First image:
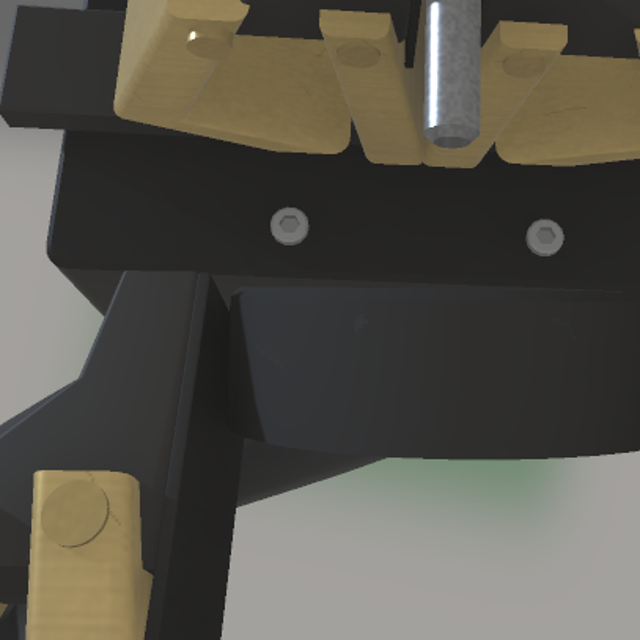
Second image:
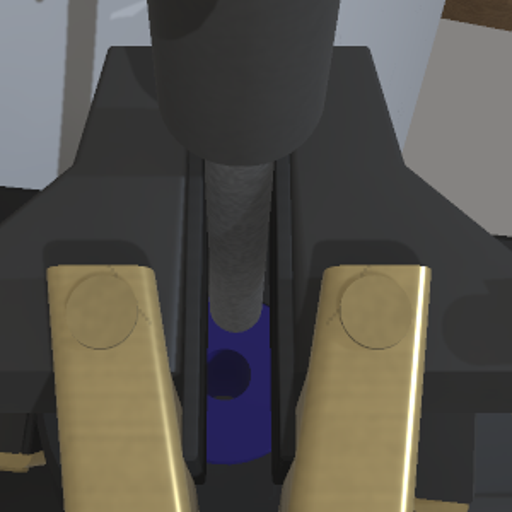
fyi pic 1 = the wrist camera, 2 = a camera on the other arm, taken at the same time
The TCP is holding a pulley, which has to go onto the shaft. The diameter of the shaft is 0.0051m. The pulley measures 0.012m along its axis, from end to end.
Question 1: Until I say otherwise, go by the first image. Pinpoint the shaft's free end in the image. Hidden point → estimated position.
(451, 142)
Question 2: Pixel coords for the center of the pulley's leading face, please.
(458, 290)
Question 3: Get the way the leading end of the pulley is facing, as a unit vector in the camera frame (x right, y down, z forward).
[0.01, -1.00, 0.05]
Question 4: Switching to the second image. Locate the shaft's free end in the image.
(235, 309)
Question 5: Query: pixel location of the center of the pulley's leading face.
(224, 374)
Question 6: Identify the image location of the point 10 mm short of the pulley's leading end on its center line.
(223, 413)
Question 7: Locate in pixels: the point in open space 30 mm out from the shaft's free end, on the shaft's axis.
(233, 390)
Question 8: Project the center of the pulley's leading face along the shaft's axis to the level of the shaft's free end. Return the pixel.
(224, 336)
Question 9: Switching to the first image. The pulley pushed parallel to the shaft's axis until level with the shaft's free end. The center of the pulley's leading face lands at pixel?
(460, 152)
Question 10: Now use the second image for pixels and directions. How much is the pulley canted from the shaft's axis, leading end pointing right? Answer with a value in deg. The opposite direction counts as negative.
1
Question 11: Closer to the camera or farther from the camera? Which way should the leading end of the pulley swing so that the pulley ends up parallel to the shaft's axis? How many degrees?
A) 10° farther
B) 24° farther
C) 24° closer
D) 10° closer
D
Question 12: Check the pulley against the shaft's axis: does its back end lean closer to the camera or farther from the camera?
closer
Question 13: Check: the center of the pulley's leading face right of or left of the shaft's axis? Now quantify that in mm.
1.1 mm left
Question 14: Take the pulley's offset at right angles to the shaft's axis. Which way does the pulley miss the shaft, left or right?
left
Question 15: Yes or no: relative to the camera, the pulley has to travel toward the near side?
No
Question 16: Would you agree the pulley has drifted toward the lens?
Yes
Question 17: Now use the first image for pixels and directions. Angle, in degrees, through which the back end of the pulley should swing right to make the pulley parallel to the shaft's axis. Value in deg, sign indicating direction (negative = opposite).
0
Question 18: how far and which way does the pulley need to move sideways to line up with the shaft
0.8 mm left
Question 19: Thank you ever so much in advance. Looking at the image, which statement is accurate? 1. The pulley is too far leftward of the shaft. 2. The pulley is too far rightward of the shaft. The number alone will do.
2
